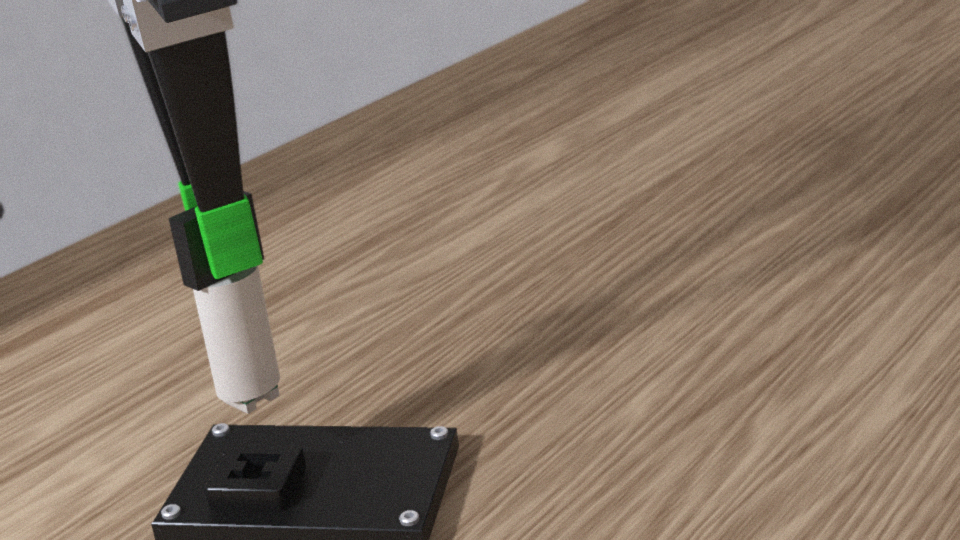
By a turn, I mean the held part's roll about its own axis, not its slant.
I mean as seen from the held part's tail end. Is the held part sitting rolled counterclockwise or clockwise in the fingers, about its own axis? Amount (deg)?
Counterclockwise, 21°

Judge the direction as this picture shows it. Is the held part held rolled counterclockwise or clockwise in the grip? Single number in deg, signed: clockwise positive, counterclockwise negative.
-21

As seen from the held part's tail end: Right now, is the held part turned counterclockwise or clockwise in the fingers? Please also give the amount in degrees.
Counterclockwise, 21°

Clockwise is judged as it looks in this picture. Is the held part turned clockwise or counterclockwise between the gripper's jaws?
Counterclockwise
